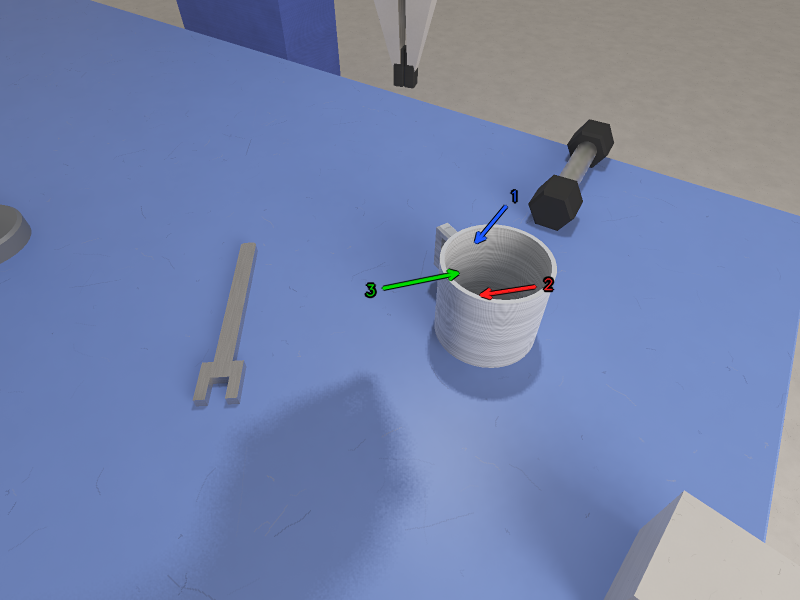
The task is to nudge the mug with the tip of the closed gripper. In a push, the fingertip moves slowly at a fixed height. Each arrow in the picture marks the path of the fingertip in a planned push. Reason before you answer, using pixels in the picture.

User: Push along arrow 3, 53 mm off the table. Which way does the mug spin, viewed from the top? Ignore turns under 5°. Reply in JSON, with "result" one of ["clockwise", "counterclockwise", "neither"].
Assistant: Center of mass: [485, 297]
Path: [383, 288] to [457, 273]
Looking along the push, its line passes 13 mm left of the center of mass.
Pushing on the left turns it clockwise.
Answer: {"result": "clockwise"}
